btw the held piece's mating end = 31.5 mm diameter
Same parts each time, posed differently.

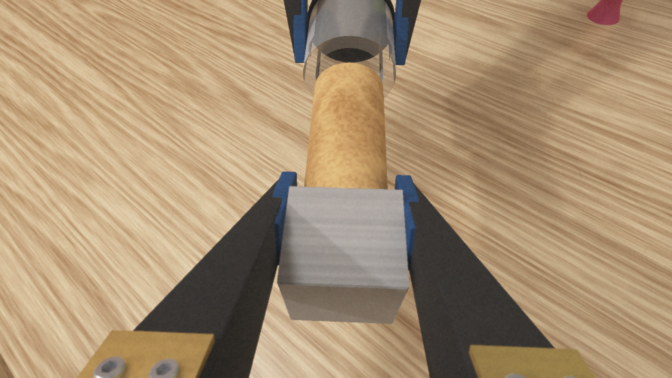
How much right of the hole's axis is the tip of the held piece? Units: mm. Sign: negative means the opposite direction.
0.0
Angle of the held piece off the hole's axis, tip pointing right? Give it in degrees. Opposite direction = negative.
0
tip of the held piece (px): (348, 91)

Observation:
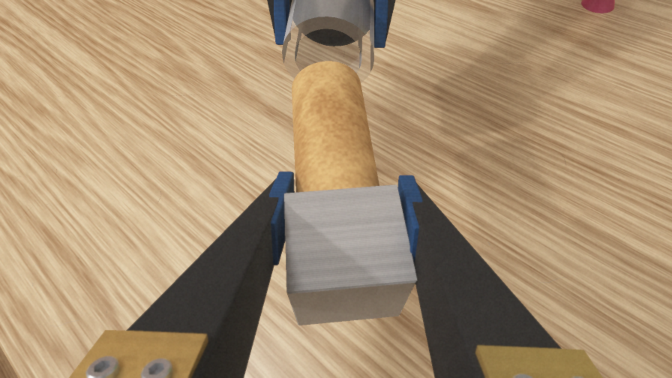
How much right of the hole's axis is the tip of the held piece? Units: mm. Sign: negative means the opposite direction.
0.6
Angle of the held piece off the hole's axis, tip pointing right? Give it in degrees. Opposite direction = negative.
-8
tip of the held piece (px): (326, 89)

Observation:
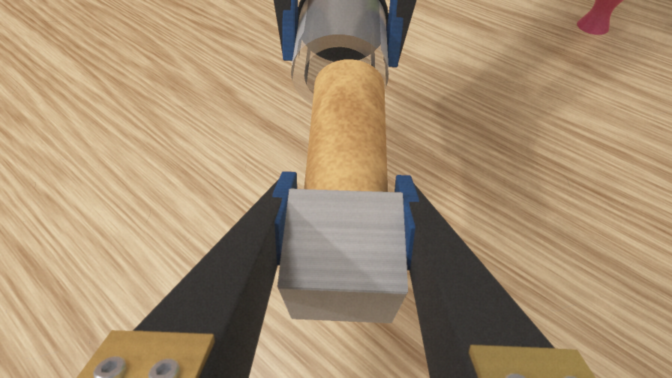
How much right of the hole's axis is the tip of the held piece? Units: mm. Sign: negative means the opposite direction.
4.5
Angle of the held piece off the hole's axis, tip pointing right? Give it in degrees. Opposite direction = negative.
0
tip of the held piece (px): (349, 87)
